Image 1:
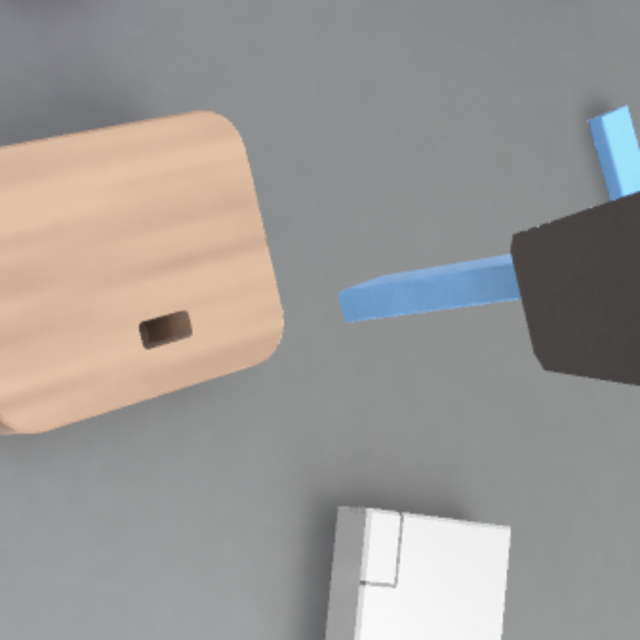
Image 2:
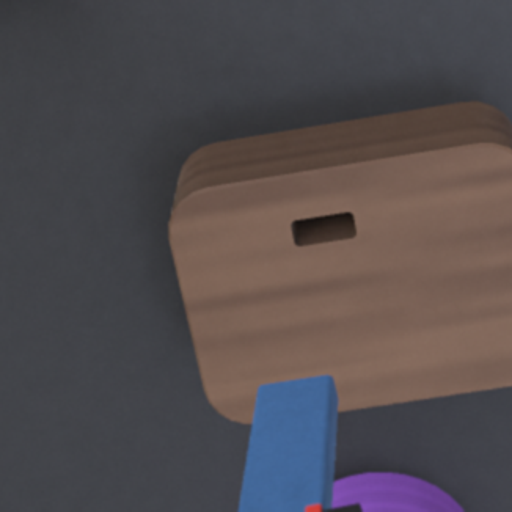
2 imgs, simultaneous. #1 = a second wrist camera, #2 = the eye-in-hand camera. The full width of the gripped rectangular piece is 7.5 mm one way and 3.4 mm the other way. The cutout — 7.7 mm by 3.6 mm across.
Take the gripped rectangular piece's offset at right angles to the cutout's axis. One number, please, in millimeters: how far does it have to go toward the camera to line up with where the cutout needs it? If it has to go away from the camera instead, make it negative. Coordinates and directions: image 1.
+3.0 mm
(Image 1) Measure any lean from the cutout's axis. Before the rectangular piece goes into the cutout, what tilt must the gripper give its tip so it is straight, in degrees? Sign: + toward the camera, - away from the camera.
-3°
